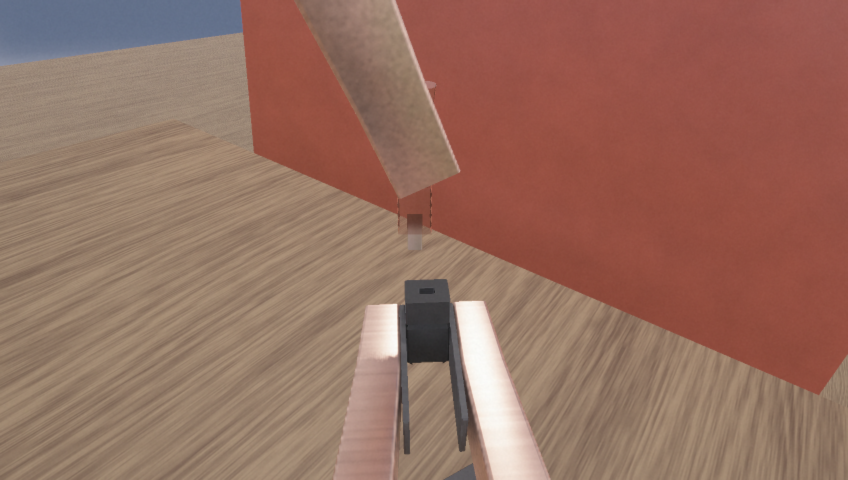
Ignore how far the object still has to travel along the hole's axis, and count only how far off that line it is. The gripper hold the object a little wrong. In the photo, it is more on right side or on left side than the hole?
Left side
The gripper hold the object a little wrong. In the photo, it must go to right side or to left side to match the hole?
Right side
